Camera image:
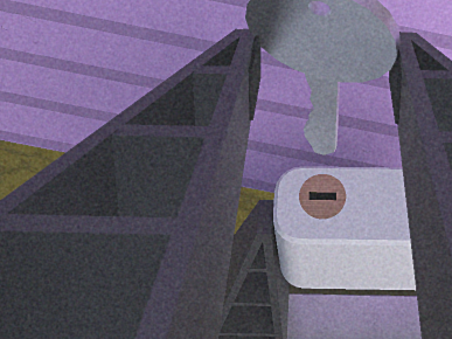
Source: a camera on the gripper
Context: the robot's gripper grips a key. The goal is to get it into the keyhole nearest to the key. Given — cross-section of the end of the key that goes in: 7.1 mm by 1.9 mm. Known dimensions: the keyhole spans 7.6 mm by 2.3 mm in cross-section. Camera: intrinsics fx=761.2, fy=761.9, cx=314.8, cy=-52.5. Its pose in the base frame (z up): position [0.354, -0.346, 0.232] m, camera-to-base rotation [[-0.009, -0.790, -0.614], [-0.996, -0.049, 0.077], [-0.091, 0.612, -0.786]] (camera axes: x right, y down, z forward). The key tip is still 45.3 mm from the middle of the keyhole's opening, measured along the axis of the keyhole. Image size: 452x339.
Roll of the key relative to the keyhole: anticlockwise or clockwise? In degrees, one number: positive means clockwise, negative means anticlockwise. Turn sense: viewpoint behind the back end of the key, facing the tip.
15
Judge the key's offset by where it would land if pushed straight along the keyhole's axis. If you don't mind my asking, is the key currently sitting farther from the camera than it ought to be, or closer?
closer
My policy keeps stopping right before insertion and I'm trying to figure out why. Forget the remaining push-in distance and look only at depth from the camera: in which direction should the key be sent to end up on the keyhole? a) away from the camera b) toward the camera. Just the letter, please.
a
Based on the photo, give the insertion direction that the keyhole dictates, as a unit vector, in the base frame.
[-0.99, 0.00, -0.17]
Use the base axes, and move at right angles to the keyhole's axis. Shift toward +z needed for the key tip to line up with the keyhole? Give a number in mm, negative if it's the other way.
-10
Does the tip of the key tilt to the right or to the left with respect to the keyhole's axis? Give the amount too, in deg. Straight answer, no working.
left, 1 degree
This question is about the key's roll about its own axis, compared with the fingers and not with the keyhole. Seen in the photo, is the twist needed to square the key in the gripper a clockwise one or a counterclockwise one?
It's a counterclockwise twist.
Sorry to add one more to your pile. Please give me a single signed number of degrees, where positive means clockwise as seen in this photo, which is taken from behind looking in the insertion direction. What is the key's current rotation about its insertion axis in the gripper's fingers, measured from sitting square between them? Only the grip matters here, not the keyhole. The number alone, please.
15
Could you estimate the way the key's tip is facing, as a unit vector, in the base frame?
[-0.98, 0.03, -0.19]
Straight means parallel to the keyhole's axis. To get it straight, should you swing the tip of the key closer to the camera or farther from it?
closer
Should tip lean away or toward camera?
toward
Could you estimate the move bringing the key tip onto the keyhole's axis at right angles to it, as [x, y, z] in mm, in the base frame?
[1.6, 1.1, -9.7]
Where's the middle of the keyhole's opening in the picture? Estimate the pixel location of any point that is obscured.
[322, 196]
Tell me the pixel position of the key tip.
[320, 150]
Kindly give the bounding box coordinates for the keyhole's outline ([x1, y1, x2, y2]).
[308, 191, 336, 200]
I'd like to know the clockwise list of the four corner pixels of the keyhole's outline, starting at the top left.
[309, 191], [336, 192], [336, 200], [308, 199]
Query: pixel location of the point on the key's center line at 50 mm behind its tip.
[321, 20]
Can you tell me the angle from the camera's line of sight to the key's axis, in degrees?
26 degrees
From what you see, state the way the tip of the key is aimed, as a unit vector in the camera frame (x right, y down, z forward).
[0.00, 0.65, 0.76]
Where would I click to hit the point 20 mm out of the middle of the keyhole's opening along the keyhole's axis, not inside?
[321, 162]
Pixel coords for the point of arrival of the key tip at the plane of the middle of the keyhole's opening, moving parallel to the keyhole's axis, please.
[323, 231]
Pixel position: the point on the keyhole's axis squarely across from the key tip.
[319, 111]
